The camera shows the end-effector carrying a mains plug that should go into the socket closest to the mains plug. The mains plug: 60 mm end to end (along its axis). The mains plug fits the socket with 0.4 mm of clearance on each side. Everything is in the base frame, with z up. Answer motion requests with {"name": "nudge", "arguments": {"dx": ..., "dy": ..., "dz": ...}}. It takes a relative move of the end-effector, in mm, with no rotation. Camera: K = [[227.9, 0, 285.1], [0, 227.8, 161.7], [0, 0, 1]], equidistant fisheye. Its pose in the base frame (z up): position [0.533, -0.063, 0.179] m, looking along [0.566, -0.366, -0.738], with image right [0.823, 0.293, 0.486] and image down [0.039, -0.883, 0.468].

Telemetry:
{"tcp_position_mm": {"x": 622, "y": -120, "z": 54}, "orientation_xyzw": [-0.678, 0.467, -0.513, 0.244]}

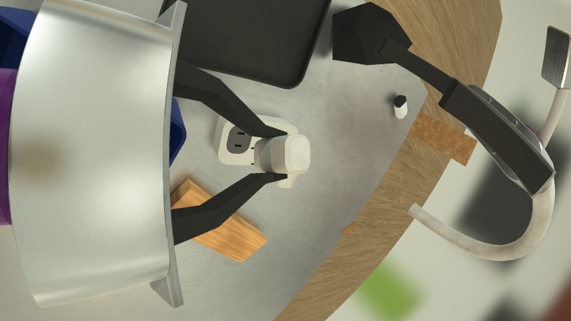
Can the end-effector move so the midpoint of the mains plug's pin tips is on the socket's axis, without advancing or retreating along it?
{"name": "nudge", "arguments": {"dx": 0, "dy": -1, "dz": 0}}
